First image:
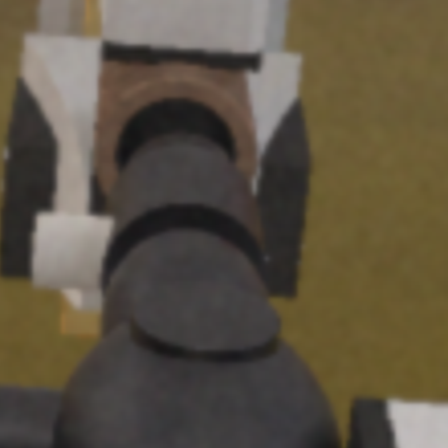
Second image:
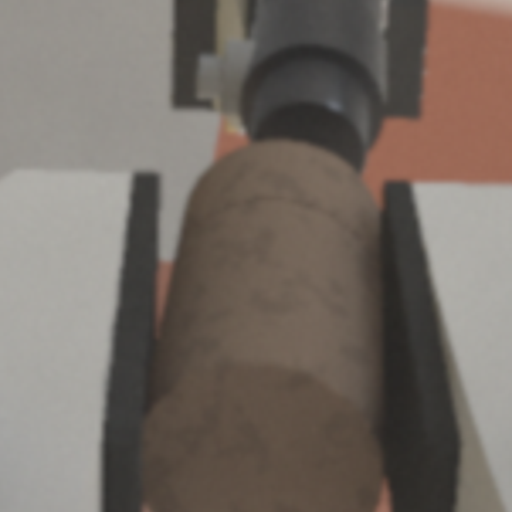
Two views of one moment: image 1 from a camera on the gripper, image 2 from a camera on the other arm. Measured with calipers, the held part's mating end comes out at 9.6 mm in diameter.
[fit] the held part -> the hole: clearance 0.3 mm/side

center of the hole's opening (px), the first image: x=176, y=155
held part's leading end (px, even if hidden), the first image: x=179, y=185
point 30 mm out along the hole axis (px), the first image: x=183, y=310
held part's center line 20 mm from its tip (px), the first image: x=184, y=294
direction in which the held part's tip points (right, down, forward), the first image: [-0.01, -0.20, 0.98]
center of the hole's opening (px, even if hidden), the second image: x=282, y=227
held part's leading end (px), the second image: x=308, y=153
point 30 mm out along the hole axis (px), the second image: x=302, y=35
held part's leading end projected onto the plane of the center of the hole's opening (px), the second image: x=302, y=228
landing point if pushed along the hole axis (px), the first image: x=177, y=140
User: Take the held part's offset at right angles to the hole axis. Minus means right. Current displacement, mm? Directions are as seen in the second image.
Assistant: -1.4 mm
